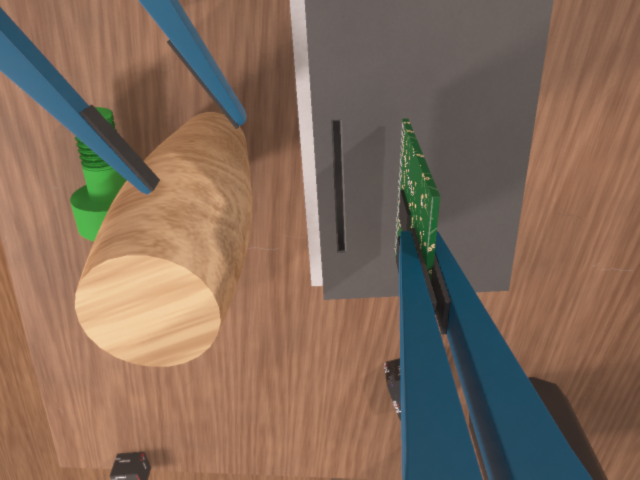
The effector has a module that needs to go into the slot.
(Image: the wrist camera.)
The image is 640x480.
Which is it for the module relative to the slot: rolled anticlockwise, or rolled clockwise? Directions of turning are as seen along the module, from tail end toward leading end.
Clockwise
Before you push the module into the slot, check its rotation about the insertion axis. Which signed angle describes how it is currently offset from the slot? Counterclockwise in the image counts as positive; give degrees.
-2°
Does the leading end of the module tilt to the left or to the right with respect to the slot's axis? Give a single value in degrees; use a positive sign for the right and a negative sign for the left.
0
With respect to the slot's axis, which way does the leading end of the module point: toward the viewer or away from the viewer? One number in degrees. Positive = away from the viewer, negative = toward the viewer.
0
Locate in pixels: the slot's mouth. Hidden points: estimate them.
(339, 190)
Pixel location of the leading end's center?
(400, 190)
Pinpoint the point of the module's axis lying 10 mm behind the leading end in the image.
(405, 207)
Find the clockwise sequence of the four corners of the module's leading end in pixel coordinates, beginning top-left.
(402, 119), (408, 119), (399, 252), (394, 252)
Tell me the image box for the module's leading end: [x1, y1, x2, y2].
[394, 119, 408, 252]
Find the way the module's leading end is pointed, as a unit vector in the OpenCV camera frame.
[-0.01, -0.53, 0.85]
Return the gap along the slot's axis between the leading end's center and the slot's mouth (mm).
6 mm
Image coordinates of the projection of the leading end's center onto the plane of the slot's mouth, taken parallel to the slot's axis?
(398, 181)
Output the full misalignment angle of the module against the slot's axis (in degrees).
0 degrees
